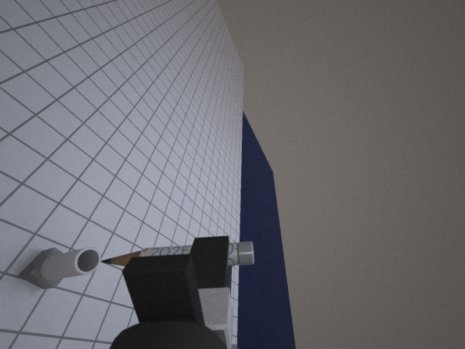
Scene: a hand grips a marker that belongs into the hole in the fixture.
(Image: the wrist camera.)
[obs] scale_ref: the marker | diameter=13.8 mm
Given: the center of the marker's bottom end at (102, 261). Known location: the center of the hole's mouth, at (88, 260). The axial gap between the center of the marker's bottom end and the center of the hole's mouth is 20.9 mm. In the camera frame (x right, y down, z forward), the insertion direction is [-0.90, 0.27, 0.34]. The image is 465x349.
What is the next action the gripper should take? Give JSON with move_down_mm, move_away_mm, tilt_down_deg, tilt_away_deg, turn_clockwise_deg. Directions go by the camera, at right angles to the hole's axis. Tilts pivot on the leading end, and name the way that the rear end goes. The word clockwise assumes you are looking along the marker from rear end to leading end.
{"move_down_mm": -2.5, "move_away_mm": 4.2, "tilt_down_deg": -7, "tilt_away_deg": -20, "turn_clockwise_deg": 0}

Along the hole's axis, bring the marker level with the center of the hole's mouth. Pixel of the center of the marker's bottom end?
(82, 265)

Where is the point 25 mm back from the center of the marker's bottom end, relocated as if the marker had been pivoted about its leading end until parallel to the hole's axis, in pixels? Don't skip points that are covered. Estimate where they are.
(129, 256)

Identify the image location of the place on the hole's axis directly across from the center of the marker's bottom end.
(108, 256)
